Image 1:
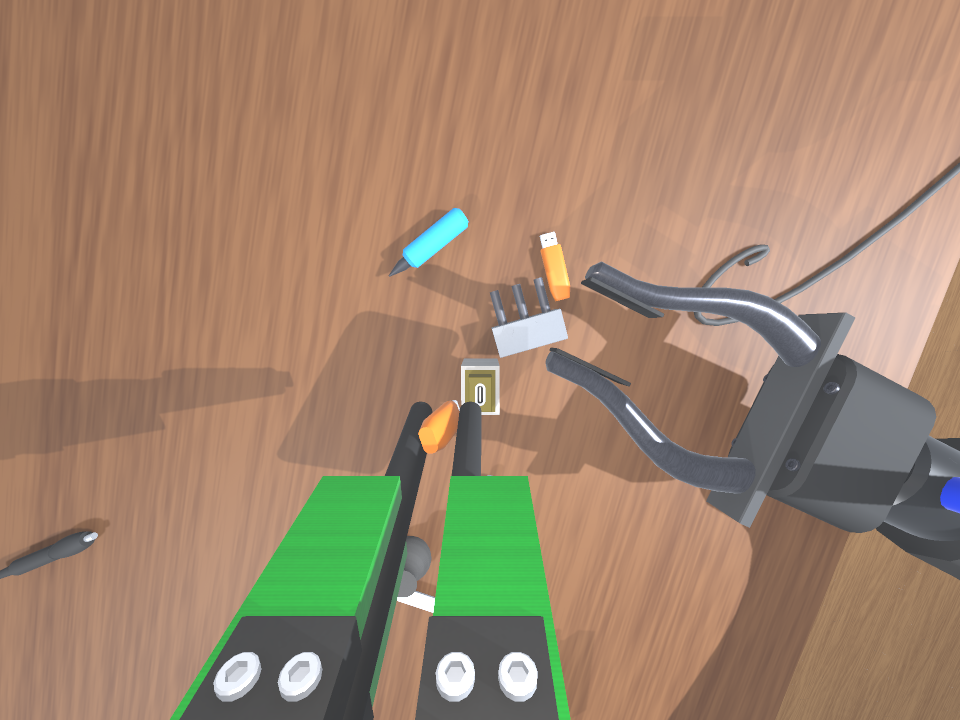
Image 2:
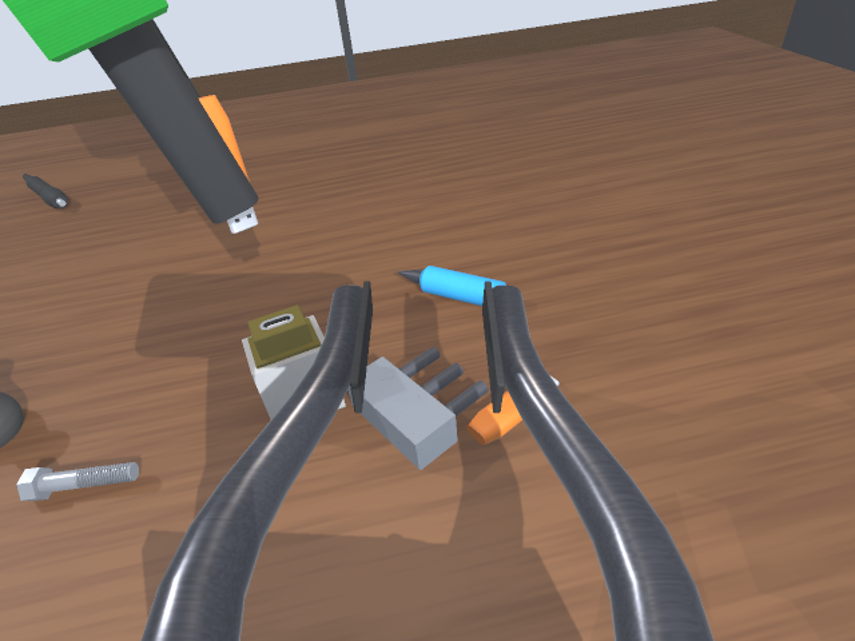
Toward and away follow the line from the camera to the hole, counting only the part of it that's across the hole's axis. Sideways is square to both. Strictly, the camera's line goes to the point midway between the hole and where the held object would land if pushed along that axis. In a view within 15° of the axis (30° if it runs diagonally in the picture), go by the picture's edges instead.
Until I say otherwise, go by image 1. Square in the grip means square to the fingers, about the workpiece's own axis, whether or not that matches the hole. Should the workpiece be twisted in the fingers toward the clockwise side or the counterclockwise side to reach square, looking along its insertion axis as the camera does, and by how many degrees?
the clockwise side, 19 degrees

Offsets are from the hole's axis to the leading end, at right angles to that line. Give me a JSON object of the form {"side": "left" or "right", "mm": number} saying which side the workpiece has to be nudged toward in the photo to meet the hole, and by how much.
{"side": "right", "mm": 8.8}

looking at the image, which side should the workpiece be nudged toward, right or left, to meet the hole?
right

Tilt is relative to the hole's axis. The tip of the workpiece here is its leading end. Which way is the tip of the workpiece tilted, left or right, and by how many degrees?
Right, 10 degrees

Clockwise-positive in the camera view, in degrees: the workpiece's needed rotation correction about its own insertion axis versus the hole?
19°
